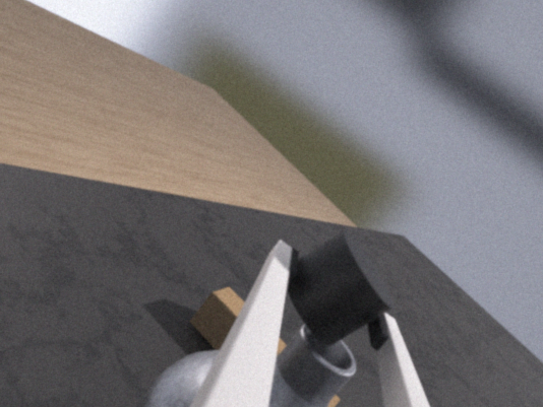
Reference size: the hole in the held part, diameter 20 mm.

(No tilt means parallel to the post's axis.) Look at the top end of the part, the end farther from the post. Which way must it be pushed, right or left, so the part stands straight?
Left
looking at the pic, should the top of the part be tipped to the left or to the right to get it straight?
left
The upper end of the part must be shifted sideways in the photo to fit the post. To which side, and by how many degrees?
Left, 18°
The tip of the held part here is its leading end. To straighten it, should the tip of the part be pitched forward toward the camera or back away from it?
The tip should be pitched back away from the camera.
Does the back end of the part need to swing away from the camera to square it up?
No
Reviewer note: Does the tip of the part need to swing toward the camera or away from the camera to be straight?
The tip needs to swing 7° away from the camera.
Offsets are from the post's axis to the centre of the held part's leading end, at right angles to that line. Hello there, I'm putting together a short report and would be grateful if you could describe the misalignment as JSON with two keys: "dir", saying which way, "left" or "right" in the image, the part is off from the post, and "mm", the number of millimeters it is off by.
{"dir": "left", "mm": 11.0}
